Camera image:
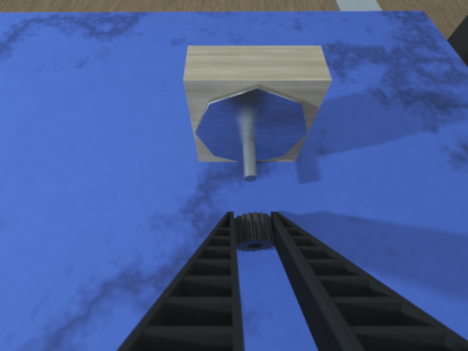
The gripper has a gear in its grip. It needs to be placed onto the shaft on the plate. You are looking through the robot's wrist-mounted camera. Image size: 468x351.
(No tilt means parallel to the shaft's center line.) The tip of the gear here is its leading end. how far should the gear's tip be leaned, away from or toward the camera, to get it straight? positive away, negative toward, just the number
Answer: -3°
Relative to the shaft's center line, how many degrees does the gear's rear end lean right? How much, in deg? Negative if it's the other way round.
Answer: +4
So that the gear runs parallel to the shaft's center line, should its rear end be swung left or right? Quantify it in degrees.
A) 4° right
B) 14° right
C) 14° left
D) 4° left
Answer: D
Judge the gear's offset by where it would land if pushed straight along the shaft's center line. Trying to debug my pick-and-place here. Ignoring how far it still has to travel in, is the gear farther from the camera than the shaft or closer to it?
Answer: Farther
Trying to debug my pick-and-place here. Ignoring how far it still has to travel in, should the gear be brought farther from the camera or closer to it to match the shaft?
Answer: Closer
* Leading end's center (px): (251, 219)
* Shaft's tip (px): (250, 178)
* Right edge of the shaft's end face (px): (257, 178)
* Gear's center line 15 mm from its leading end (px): (254, 242)
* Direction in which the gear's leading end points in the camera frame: [-0.07, -0.84, 0.54]
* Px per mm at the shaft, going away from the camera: 0.7
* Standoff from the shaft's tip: 0.0257 m
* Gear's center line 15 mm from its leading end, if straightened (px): (252, 243)
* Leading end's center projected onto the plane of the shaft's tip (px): (249, 185)
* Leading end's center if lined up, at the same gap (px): (252, 214)
